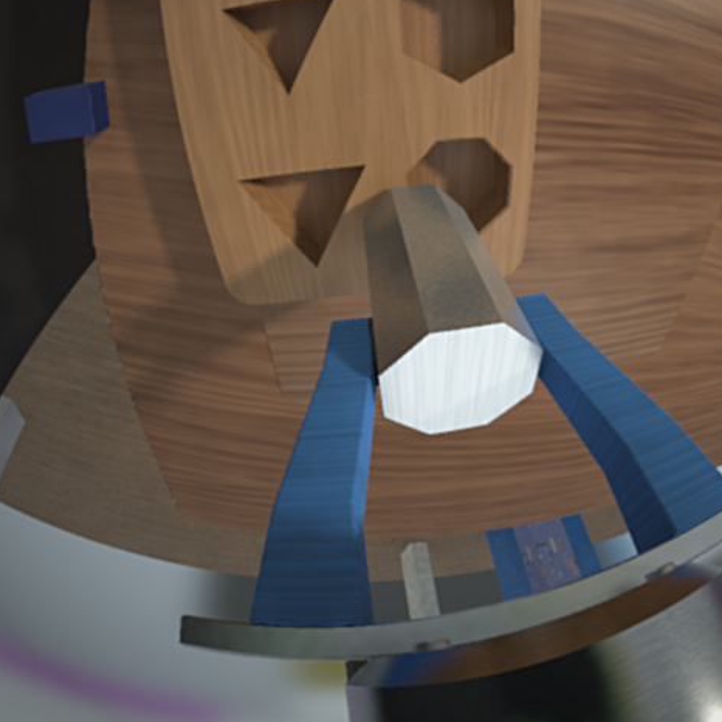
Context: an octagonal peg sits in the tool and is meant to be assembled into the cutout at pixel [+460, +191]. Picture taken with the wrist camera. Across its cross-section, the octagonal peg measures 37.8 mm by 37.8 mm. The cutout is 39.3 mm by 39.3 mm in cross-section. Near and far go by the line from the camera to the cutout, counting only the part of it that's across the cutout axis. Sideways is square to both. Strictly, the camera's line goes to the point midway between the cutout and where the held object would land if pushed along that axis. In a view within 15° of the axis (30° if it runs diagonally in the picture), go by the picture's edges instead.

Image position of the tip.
(414, 232)

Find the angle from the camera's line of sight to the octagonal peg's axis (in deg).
31°

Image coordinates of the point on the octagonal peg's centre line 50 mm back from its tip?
(441, 319)

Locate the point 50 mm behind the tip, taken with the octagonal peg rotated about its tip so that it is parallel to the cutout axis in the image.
(441, 319)

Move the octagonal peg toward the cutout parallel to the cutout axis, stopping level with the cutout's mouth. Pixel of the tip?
(413, 229)

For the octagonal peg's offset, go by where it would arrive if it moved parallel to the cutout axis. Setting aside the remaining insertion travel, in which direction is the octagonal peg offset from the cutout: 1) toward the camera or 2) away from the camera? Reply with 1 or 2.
2

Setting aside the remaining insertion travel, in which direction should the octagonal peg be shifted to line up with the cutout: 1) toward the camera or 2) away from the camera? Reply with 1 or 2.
1

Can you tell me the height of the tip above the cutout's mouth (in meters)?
0.0017 m

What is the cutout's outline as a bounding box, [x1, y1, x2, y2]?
[407, 139, 510, 238]

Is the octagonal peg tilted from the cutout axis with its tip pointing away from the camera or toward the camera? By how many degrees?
0°

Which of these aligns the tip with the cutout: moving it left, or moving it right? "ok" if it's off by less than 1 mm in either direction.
right

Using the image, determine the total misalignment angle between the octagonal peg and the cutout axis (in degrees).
0°
